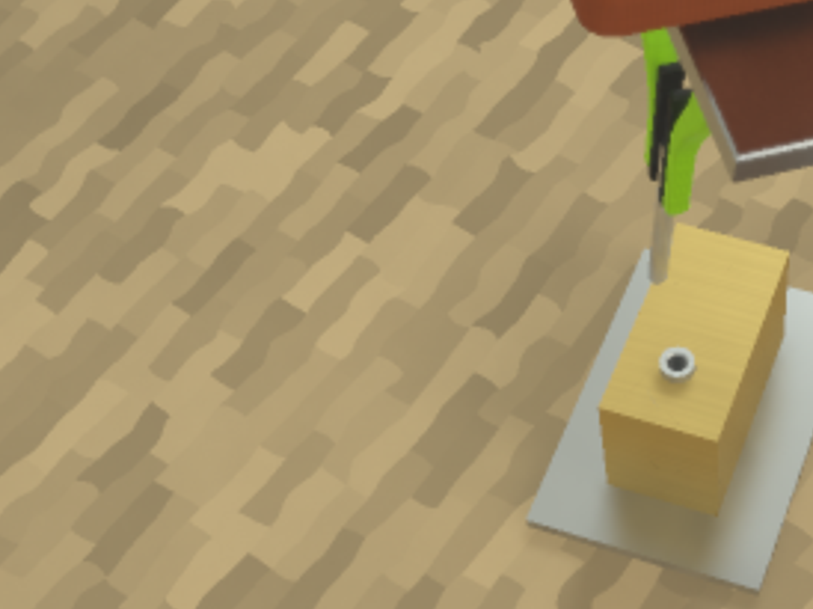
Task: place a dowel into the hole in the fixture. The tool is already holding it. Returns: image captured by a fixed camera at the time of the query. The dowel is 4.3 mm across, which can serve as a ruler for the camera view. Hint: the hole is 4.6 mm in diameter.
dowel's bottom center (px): x=656, y=282
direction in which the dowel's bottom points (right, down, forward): [-0.07, 0.50, 0.86]
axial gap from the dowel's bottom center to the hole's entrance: 28 mm
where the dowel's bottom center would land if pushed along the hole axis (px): x=660, y=353
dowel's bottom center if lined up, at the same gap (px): x=674, y=290

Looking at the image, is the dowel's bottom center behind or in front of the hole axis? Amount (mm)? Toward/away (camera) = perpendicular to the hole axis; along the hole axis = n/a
behind, 2 mm

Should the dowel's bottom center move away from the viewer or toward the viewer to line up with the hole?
toward

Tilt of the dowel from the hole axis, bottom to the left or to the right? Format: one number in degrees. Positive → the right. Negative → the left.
-5

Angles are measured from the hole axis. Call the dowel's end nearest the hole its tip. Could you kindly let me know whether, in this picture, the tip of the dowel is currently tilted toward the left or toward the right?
The tip is tilted toward the left.
